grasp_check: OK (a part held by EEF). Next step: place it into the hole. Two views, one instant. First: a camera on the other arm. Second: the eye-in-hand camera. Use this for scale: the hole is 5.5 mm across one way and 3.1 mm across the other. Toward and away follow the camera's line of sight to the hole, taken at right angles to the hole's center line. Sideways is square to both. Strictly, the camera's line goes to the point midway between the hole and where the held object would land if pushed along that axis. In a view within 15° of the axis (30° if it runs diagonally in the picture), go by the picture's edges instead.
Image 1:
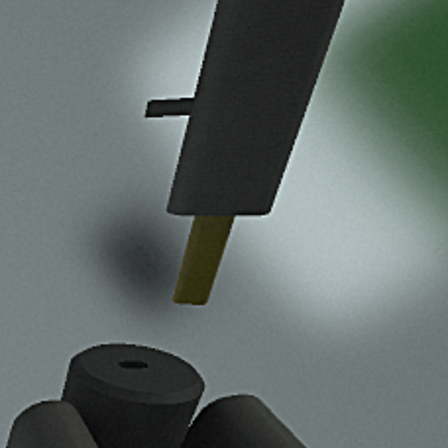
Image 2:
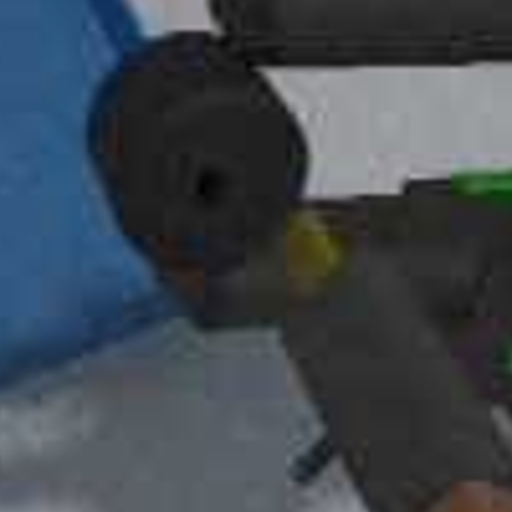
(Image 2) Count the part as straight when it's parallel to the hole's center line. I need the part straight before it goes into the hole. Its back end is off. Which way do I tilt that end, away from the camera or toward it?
Toward the camera.
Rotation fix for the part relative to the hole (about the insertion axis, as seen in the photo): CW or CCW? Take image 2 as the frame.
CCW
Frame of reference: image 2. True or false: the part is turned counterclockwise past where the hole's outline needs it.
False
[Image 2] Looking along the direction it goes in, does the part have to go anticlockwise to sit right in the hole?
Yes
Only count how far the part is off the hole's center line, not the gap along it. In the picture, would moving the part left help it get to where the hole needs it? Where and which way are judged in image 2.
Yes
